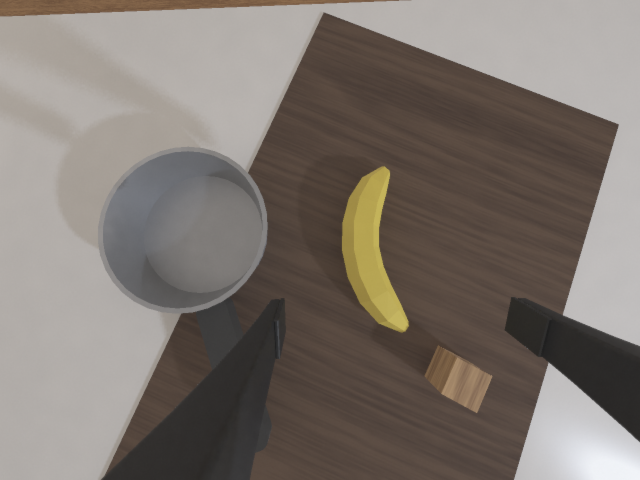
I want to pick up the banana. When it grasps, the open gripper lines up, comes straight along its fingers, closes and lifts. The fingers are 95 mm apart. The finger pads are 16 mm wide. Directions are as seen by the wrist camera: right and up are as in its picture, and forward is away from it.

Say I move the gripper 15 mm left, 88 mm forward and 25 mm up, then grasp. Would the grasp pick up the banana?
Yes.

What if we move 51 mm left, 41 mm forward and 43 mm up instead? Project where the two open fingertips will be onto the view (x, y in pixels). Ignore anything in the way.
(209, 221) and (368, 220)
